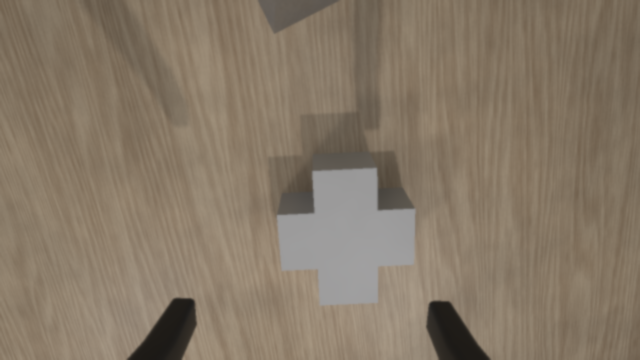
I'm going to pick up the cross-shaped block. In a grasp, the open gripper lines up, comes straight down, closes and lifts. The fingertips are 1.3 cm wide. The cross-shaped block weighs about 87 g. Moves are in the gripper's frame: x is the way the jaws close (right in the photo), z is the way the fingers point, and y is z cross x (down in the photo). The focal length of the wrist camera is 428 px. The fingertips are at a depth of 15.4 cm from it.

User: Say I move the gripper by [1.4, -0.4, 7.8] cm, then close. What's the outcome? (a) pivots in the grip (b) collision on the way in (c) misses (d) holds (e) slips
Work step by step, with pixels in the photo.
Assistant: Open fingertips: [262, 217] and [418, 219]
Their height above the table: 0.8 cm
Way in: clear.
The fingers overlap it by 2.3 cm from their tips.
Width at the pads: 6.5 cm
Once gripped, the pads press on it head-on.
Weight: about 87 g
Center of mass: [344, 227], 0.2 cm horizontally from the middle of where it's gripped
The pads can hold that.
Answer: d

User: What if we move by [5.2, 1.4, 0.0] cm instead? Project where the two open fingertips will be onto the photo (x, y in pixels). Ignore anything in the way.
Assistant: [339, 347] and [562, 349]

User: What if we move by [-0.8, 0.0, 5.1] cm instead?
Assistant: [209, 247] and [384, 249]

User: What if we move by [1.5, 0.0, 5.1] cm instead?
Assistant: [257, 247] and [432, 250]

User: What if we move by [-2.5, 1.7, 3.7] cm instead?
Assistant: [165, 296] and [349, 298]

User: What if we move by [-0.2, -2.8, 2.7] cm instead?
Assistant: [205, 210] and [413, 213]

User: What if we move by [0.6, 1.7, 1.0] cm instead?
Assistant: [221, 335] and [432, 337]

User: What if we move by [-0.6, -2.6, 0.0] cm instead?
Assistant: [172, 247] and [416, 250]
